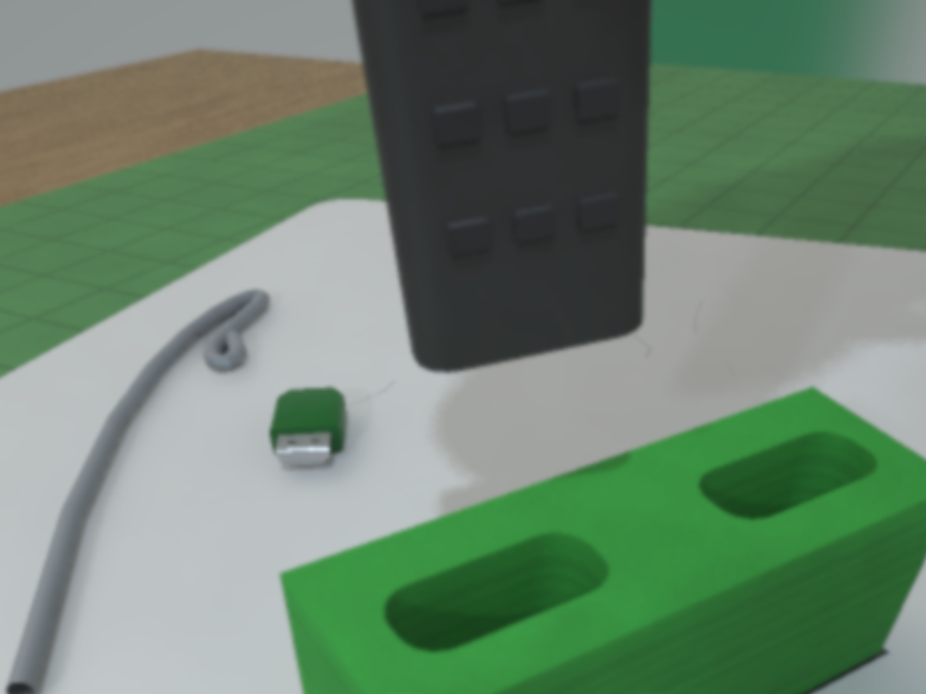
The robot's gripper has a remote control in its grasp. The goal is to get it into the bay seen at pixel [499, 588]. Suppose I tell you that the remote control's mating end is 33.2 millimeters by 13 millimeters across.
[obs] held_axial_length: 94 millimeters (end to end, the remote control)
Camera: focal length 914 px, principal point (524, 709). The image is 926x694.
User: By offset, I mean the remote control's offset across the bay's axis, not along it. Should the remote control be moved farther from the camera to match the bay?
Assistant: No

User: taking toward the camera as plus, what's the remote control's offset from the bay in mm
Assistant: -24 mm

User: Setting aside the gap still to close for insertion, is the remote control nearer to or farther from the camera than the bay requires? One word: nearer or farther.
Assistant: farther

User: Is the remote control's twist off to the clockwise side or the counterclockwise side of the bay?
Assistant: clockwise

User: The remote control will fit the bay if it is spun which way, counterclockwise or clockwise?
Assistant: counterclockwise

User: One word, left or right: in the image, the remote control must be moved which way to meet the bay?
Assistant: left

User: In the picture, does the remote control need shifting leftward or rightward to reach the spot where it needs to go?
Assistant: It needs shifting leftward.

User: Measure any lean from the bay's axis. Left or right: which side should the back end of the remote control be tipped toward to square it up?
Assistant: Right

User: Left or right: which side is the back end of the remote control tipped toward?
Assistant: Left

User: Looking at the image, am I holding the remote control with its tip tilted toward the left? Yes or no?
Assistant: No
